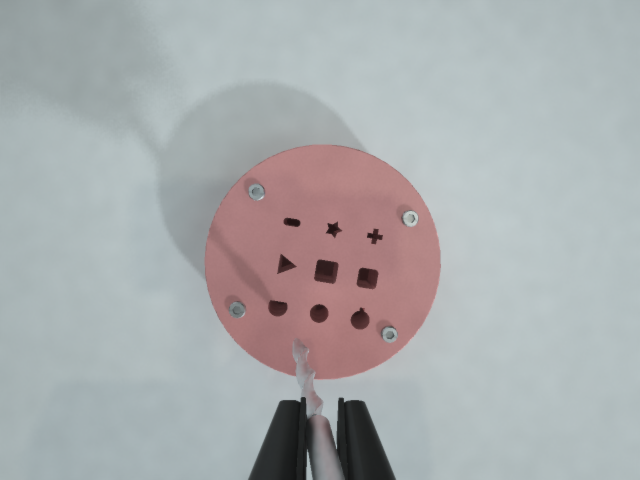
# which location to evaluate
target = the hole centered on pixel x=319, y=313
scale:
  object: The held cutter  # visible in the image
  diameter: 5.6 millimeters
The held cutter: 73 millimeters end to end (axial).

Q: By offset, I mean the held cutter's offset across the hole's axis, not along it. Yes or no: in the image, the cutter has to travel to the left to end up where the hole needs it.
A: No
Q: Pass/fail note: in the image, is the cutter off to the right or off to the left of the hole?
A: Off to the left
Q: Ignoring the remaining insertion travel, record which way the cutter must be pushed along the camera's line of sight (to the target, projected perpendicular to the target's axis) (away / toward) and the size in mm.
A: Toward, 8.1 mm
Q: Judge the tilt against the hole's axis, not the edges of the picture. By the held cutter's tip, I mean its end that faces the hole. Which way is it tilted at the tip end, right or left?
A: left
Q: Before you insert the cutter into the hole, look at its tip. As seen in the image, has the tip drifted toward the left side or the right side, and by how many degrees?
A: The left side, 7 degrees
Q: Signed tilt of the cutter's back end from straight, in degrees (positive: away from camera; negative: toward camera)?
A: +5°
